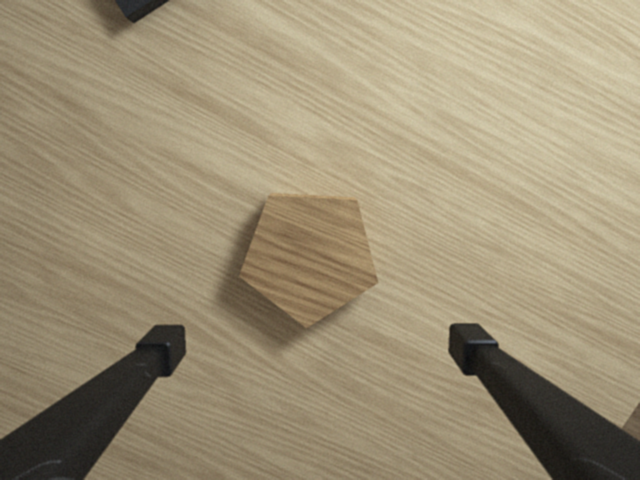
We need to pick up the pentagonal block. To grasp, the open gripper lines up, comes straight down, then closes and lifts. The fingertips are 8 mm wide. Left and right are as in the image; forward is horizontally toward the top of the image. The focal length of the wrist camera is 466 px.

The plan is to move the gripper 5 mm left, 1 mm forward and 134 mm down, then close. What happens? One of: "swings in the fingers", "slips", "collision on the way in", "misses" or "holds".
holds

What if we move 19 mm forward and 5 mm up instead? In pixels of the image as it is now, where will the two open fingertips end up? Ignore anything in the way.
(178, 285) and (455, 285)

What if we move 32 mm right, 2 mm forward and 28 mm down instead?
(291, 307) and (511, 306)

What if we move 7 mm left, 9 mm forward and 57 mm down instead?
(205, 272) and (396, 271)

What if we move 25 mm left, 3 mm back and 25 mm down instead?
(137, 321) and (362, 321)
